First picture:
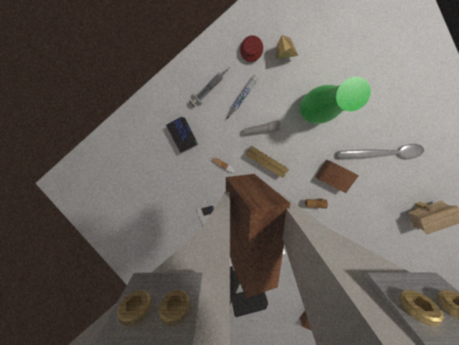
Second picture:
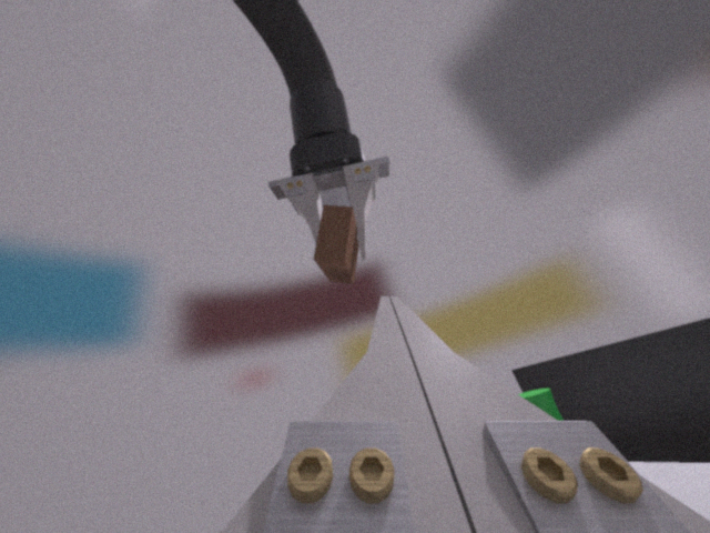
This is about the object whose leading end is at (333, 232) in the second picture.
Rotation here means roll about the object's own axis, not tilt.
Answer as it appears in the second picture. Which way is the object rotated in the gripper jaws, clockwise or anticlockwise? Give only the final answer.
clockwise
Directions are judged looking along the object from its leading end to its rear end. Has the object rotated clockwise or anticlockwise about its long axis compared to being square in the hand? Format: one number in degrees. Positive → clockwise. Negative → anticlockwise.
18
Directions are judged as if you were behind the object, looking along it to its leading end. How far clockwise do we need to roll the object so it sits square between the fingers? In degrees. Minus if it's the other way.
18
